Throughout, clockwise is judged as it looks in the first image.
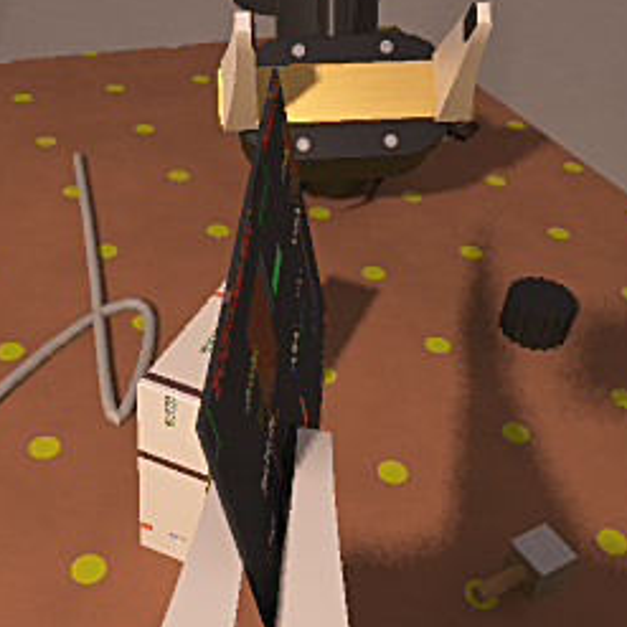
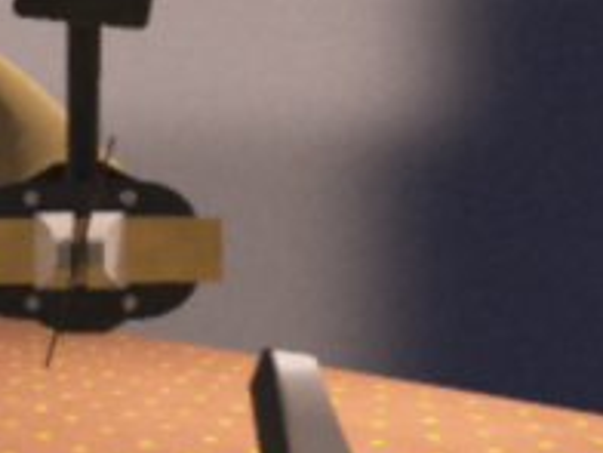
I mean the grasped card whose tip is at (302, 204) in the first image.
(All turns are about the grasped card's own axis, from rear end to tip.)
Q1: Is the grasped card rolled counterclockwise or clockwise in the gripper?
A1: counterclockwise
